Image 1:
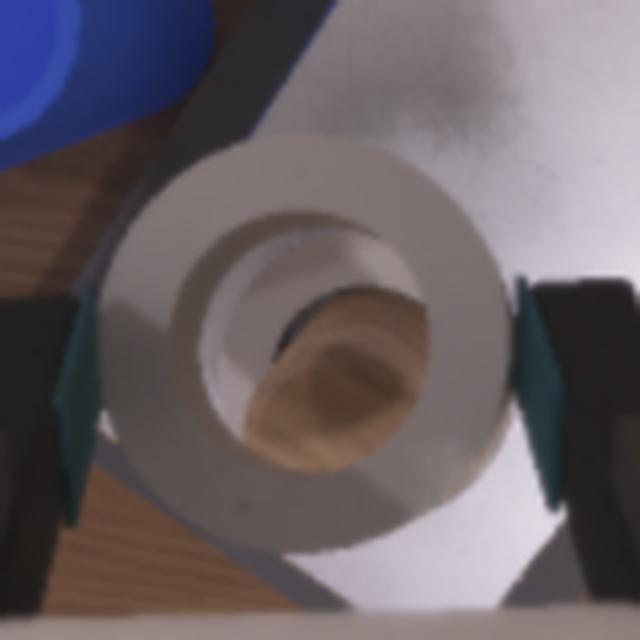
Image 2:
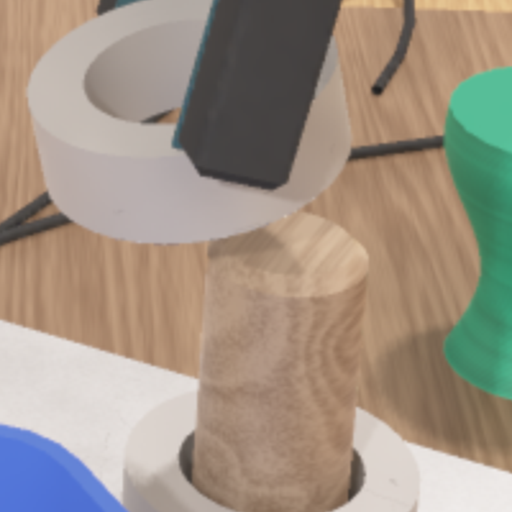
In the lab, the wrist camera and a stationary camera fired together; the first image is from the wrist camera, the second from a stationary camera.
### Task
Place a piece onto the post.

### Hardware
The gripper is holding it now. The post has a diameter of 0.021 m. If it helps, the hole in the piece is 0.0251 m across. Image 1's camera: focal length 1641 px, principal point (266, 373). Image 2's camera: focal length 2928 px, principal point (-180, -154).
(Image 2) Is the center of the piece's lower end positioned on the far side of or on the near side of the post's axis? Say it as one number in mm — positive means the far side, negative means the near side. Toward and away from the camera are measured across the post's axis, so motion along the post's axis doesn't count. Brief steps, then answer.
Image 2: leading end at (197, 155), post at (288, 242)
Image 1: leading end at (320, 349), post at (332, 441)
Let g be the gap along the axis, d the offset away from image 2's camera, and s the offset to the right in image 2
s ≈ -12.5 mm
In image 2 it looks 9.8 mm out along the axis: 0.87 g + 0.49 d + 0.01 s = 9.8
In image 1 it looks -5.5 mm across the axis (right is positive): 0.97 d + 0.23 s = -5.5
Solving: g = 12.9 mm, d = -2.7 mm
Answer: -2.7
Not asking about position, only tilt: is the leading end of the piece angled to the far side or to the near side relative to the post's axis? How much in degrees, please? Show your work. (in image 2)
Leading end at (197, 155)
10 mm back along its center line: (184, 90)
If it were straight, that would be at (201, 86)
The difference has a component of 3.3 px to the near side
At about 3.54 px/mm, that's 3.3 / 3.54 = 0.9 mm
Its rear end leans asin(0.9 / 10) = 5° that way, so its leading end points to the far side
Answer: far side, 5°
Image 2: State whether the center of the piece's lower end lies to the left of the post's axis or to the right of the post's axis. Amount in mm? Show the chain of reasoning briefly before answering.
Leading end at (197, 155), post at (288, 242)
Gap along the axis ≈ 13.0 mm
Pushed straight on, it lands at (191, 243)
Its miss has a component of 96.9 px left
Scale that way ≈ 7.74 px/mm
Offset = 96.9 / 7.74 = 12.5 mm
Answer: left, 12.5 mm
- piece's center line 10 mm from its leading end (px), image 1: (302, 344)
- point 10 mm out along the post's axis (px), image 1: (320, 463)
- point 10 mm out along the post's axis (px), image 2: (294, 174)
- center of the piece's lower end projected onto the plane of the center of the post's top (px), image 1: (336, 327)
